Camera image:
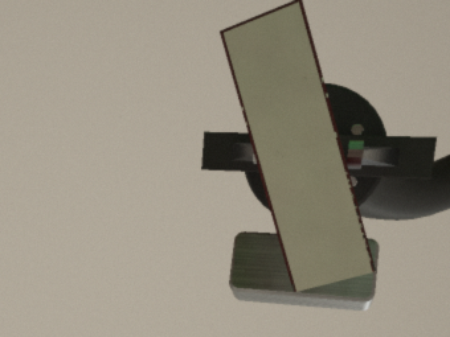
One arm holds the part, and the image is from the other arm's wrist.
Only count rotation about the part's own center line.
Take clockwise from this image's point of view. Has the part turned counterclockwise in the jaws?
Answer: yes

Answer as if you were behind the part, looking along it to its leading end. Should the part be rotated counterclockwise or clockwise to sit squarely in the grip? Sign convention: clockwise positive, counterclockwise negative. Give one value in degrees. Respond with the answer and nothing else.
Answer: -20.7

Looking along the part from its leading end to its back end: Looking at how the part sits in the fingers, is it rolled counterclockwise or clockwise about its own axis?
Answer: counterclockwise

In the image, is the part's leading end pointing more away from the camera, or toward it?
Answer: toward
